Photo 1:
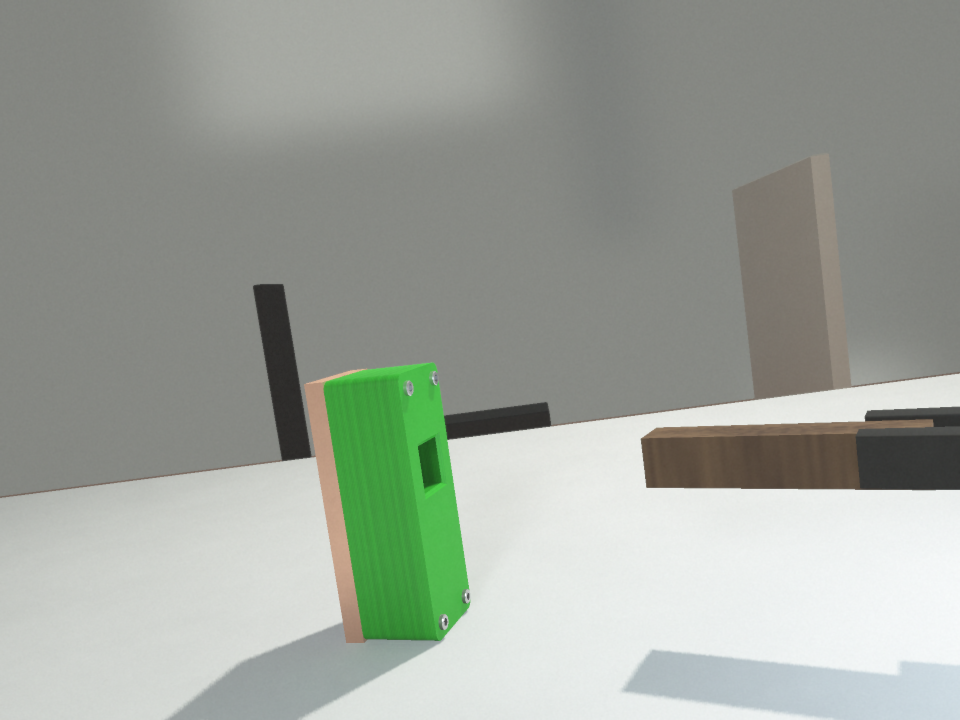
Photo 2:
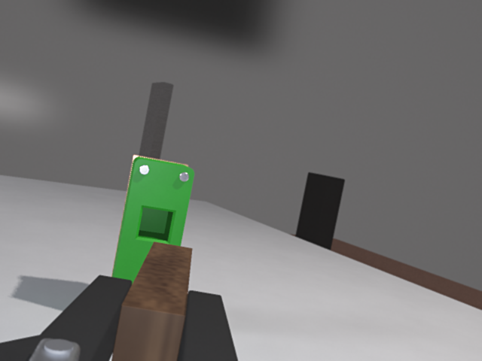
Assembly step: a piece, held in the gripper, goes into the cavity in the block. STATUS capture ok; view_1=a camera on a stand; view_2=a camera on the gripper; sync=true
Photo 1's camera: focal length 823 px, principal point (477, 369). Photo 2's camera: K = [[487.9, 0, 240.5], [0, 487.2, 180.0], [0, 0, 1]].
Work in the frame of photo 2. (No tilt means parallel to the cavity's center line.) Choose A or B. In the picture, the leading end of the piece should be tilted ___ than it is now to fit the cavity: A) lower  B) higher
B
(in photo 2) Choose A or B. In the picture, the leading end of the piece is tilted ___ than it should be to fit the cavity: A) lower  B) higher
A
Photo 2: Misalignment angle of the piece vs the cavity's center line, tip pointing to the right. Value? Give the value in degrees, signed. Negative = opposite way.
+10
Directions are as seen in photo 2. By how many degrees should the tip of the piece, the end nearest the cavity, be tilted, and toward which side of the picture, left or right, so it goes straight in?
10° to the left
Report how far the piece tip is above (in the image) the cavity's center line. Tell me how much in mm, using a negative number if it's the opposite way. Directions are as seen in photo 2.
-1.7
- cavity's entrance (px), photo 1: (432, 464)
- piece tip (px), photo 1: (651, 457)
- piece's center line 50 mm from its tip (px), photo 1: (819, 455)
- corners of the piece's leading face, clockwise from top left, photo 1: (640, 438), (656, 427), (661, 474), (646, 487)
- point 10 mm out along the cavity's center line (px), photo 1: (459, 463)
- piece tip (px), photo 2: (169, 263)
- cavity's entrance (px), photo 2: (155, 224)
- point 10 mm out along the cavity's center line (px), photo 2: (157, 228)
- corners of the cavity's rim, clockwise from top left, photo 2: (143, 207), (173, 212), (168, 241), (137, 237)
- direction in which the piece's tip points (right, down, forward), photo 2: [-0.08, -0.07, 0.99]
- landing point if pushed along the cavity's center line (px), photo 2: (155, 227)
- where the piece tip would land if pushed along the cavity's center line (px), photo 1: (433, 469)
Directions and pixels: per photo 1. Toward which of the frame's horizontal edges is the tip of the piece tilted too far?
Toward the top edge
